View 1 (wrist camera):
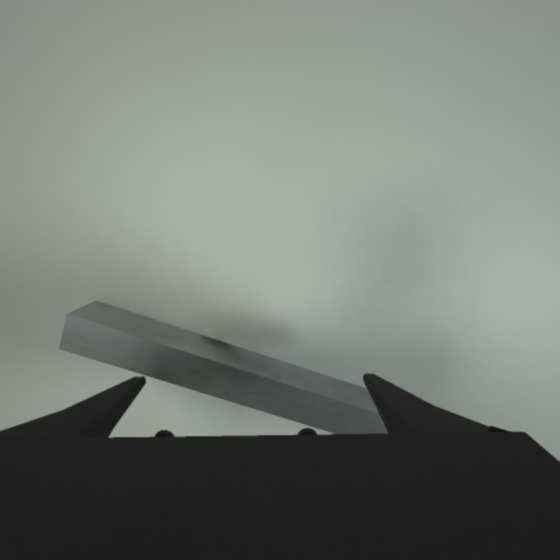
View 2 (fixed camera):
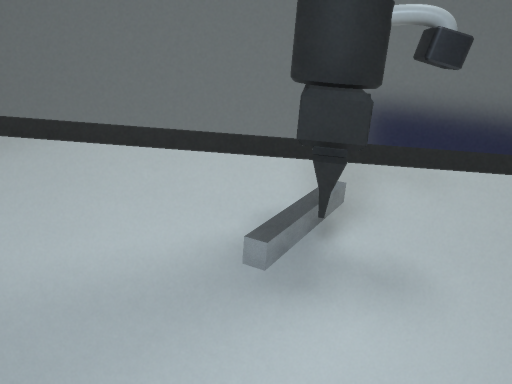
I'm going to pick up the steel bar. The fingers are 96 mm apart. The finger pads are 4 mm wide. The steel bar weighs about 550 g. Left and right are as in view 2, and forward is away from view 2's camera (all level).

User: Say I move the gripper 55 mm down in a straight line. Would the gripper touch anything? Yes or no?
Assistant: Yes
